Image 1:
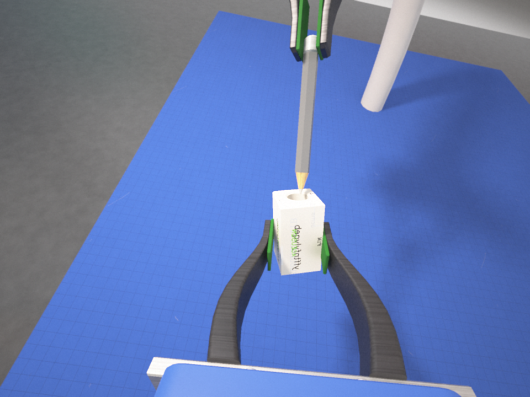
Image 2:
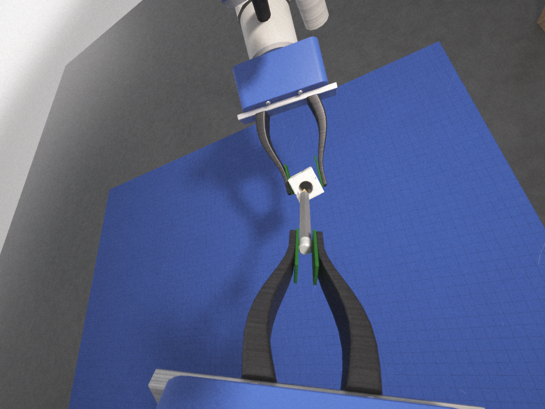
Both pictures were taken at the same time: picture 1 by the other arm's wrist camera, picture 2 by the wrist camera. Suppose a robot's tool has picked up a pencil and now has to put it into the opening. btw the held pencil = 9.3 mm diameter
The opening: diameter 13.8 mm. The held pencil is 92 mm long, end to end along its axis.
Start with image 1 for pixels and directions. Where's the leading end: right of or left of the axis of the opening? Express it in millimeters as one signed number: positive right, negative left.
2
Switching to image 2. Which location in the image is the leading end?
(304, 189)
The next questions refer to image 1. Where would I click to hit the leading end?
(300, 194)
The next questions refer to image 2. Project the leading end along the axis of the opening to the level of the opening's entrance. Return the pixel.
(304, 189)
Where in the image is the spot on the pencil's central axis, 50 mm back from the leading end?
(304, 215)
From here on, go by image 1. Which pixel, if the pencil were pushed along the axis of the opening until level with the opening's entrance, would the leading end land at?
(300, 195)
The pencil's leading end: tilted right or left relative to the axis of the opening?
left
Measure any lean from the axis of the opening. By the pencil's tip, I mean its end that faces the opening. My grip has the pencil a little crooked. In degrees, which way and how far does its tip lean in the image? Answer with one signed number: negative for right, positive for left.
3°
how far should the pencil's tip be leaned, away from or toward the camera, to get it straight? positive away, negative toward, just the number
+18°
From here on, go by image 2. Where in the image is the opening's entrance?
(305, 188)
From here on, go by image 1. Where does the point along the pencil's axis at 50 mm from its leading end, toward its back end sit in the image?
(306, 112)
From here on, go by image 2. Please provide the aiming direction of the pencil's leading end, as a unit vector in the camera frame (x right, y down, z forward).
[0.11, -0.48, 0.87]
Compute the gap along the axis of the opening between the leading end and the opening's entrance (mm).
1 mm
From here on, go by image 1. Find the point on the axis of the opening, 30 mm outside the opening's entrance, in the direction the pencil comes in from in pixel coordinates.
(298, 147)
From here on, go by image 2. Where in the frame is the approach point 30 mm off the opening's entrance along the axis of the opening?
(305, 192)
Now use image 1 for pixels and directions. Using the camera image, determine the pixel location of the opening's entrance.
(297, 195)
